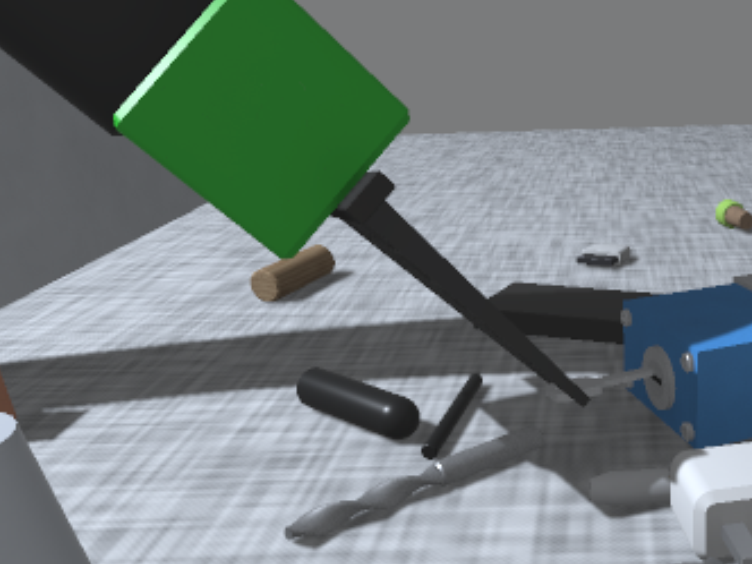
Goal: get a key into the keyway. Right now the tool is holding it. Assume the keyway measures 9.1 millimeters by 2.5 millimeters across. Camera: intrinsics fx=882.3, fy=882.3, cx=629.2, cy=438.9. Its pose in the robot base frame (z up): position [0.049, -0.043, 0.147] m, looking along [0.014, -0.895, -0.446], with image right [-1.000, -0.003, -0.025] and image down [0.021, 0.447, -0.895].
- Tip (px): (652, 371)
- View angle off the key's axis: 68 deg
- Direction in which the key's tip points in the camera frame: [0.91, -0.23, 0.34]
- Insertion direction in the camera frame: [0.91, -0.20, 0.35]
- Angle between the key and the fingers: 50 deg

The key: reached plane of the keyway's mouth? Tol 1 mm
Yes
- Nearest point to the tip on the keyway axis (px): (655, 378)
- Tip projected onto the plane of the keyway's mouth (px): (652, 371)

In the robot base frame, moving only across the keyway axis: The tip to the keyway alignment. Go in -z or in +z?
-z

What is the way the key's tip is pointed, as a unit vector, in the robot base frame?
[-0.91, -0.41, 0.03]

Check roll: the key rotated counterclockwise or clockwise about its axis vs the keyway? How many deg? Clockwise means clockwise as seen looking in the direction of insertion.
Can't tell exactly from this view: probably between 15 deg clockwise and 30 deg counterclockwise. I'd look again from closer, or from another side.

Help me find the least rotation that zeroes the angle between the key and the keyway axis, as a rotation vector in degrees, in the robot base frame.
[1, -2, 0]

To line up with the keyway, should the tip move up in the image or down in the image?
Down

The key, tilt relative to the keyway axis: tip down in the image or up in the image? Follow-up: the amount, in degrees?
Up, 2 deg

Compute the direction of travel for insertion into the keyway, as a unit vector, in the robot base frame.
[-0.91, -0.41, 0.00]

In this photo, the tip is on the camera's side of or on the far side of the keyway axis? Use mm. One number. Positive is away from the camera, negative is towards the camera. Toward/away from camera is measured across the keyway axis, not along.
+1.9
